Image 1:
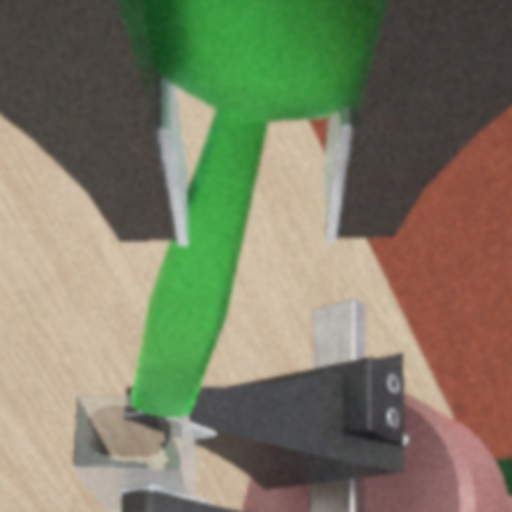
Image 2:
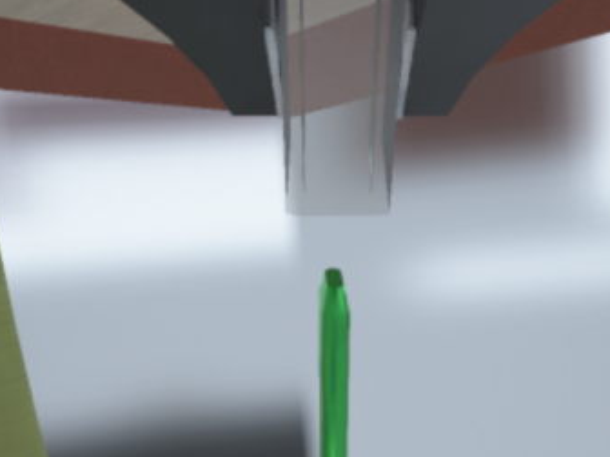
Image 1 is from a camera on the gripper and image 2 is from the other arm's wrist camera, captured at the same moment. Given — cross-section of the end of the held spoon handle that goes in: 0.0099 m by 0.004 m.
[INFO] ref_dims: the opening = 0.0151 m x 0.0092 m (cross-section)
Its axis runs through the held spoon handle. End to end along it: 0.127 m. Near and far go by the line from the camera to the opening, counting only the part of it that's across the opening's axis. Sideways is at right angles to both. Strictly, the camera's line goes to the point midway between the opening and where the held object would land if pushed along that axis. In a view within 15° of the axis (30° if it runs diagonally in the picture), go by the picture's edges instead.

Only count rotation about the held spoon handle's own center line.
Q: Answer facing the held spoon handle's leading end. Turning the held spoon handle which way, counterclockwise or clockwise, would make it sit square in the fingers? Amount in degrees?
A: clockwise, 7.9°

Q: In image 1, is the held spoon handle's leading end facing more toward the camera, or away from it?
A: away

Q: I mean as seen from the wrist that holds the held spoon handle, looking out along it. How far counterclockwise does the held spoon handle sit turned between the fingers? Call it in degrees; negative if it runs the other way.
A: -7.9

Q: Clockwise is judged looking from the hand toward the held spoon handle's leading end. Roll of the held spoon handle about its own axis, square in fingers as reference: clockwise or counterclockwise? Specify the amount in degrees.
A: clockwise, 7.9°
